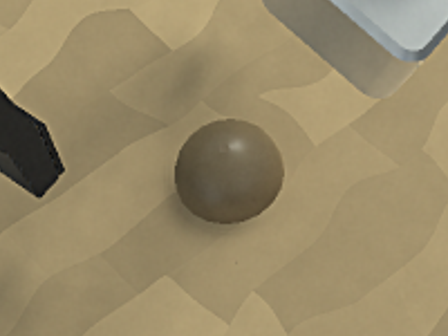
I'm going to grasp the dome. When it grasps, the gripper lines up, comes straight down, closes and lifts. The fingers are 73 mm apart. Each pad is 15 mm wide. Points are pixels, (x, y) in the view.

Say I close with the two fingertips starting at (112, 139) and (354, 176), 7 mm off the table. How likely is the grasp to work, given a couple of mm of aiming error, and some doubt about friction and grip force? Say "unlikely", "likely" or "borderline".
borderline
